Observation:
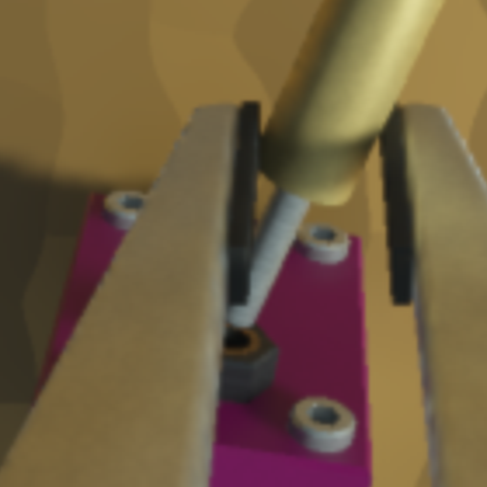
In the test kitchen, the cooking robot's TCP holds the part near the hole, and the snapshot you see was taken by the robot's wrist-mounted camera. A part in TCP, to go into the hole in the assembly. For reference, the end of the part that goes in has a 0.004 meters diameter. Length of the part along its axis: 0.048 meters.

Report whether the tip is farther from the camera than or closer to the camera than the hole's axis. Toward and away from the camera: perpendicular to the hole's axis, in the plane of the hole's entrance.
Closer
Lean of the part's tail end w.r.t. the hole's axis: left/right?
Right
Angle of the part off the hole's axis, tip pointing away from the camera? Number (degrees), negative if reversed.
-1
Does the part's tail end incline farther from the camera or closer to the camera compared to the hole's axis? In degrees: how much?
Farther, 1 degree
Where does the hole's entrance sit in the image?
(231, 338)
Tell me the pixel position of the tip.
(234, 319)
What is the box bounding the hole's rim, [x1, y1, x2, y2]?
[210, 327, 251, 350]
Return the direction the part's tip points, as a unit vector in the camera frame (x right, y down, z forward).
[-0.39, 0.87, 0.30]
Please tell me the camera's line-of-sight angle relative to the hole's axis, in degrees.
58 degrees
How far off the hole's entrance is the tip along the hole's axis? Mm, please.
3.0 mm
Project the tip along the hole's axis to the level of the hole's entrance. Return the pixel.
(229, 343)
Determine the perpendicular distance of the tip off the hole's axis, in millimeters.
1.0 mm
